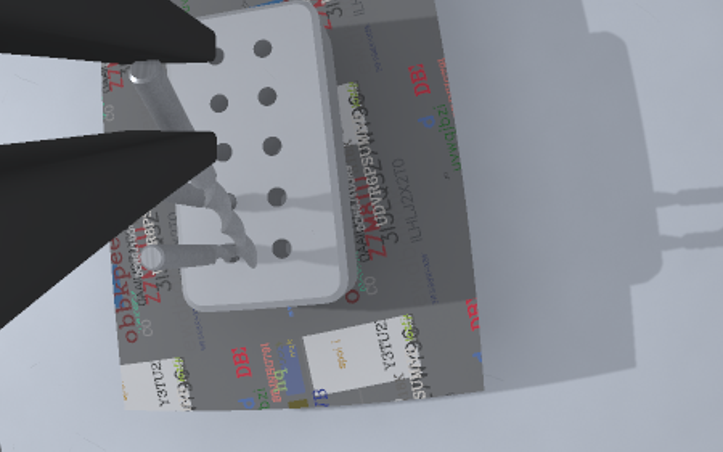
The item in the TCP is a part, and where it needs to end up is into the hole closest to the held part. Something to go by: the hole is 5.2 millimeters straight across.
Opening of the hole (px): (281, 248)
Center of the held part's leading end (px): (250, 259)
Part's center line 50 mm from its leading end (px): (187, 149)
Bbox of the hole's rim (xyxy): [272, 238, 291, 258]
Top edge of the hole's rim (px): (281, 238)
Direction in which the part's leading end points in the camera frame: [0.19, 0.58, 0.79]
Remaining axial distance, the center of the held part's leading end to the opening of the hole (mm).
Unclear when looking along the axis: about 8 to 26 mm. A look from the side would help.
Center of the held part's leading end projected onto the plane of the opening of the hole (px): (267, 257)
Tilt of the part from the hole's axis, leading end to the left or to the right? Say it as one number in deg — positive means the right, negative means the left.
-1
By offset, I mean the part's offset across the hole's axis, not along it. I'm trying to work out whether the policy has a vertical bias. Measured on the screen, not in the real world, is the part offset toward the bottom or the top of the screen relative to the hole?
Bottom
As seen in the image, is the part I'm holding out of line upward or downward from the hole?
downward
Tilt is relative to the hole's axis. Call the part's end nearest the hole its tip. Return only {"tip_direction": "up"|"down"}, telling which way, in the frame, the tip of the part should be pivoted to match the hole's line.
{"tip_direction": "up"}
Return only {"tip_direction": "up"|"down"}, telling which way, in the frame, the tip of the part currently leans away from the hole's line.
{"tip_direction": "down"}
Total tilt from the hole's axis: 23°
